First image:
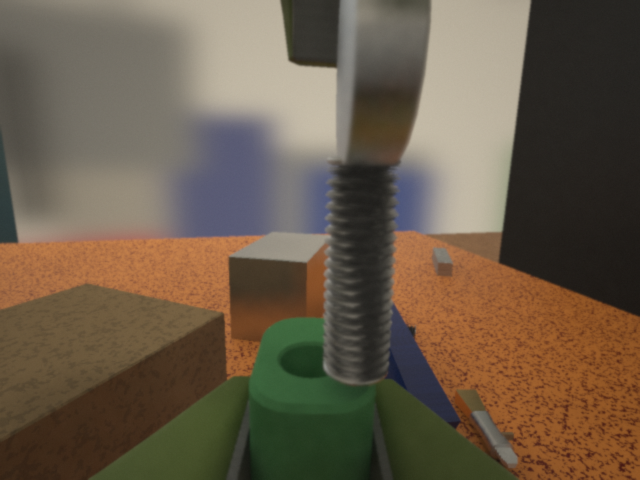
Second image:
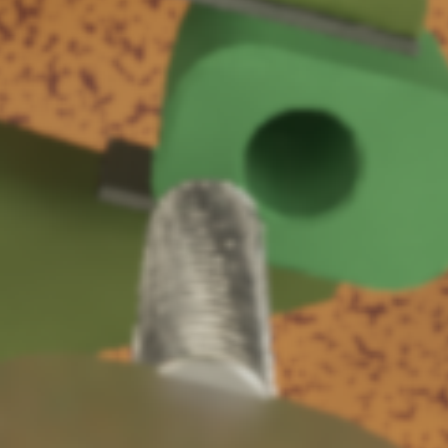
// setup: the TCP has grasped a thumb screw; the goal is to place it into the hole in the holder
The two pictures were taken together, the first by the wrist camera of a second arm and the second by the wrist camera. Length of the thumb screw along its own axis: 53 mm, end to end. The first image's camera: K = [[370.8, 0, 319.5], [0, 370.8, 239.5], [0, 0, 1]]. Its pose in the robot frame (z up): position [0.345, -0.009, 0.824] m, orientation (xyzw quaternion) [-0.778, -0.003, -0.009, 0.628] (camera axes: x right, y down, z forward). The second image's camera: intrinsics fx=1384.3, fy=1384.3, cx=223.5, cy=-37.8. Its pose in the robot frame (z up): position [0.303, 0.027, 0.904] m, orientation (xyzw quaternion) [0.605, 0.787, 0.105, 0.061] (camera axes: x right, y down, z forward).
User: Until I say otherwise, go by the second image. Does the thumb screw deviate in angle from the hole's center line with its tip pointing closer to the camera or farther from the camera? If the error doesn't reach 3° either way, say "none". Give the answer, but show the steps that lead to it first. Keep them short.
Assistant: Tip at (205, 229)
30 mm back along its center line: (201, 419)
If it were straight, that would be at (201, 425)
The difference has a component of 6.0 px closer to the camera
At about 13.67 px/mm, that's 6.0 / 13.67 = 0.4 mm
Its tail end leans asin(0.4 / 30) = 1° that way, so its tip points farther from the camera
Final answer: none

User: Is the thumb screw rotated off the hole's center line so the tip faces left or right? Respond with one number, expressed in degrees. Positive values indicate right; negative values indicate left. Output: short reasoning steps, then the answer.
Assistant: Tip at (205, 229)
30 mm back along its center line: (201, 419)
If it were straight, that would be at (201, 425)
The difference has a component of 0.4 px right
At about 15.31 px/mm, that's 0.4 / 15.31 = 0.0 mm
Its tail end leans asin(0.0 / 30) = 0° that way
Final answer: 0

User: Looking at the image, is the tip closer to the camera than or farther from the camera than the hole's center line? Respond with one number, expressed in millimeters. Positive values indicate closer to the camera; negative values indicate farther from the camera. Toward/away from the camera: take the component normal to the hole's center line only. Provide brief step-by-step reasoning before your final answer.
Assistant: The second image: tip at (205, 229), hole at (301, 166)
The first image: tip at (355, 367), hole at (311, 358)
Let g be the gap along the axis, d the offset away from the second image's camera, and s the offset to the right in the second image
s ≈ -8.7 mm
In the second image it looks 4.2 mm out along the axis: 0.38 g + 0.92 d + 0.09 s = 4.2
In the first image it looks -1.3 mm out along the axis: 0.85 g + 0.16 d + 0.49 s = -1.3
Solving: g = 2.7 mm, d = 4.3 mm
Final answer: -4.3
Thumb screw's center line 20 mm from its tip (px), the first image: (360, 238)
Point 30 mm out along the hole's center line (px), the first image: (314, 179)
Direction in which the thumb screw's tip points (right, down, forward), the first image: [-0.01, 0.97, 0.24]
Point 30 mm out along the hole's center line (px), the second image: (327, 338)
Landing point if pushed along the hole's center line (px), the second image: (205, 216)
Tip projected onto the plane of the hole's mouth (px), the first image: (354, 383)

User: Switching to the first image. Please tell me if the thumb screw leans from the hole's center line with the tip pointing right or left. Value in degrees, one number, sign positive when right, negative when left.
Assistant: 1

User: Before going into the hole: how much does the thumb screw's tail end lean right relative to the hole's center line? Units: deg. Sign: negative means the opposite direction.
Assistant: -1
